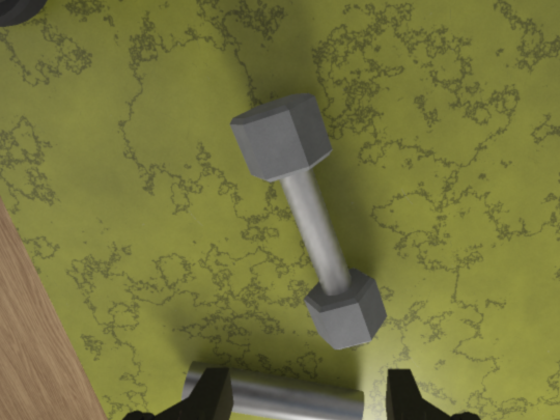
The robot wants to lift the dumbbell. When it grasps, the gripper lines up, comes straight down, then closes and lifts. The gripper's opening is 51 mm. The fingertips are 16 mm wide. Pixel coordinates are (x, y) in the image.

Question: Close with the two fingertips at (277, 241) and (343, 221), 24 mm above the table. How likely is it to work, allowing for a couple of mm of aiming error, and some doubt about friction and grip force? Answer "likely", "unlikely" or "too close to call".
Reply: too close to call
